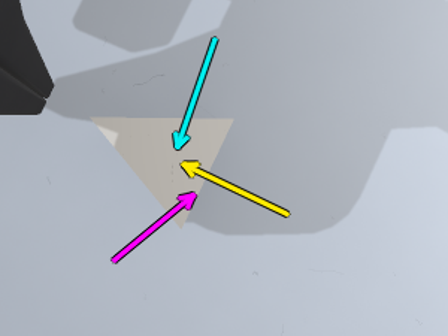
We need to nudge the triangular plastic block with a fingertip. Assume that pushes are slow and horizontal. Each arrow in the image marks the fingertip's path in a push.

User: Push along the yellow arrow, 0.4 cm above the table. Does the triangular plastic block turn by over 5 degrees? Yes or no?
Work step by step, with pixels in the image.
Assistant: The push goes from (287, 214) to (184, 164).
In the image, it goes mostly left.
The center of mass is at (167, 156).
The push's line passes through the center of mass.
Pushing left, through the center of mass, slides it with almost no turn.
Answer: No
